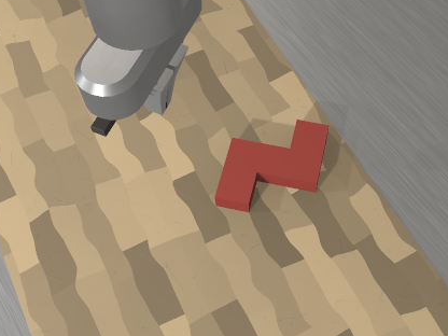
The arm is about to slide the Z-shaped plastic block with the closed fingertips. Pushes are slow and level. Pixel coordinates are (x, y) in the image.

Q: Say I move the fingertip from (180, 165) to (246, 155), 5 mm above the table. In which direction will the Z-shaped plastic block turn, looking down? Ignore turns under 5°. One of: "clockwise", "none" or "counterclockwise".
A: clockwise
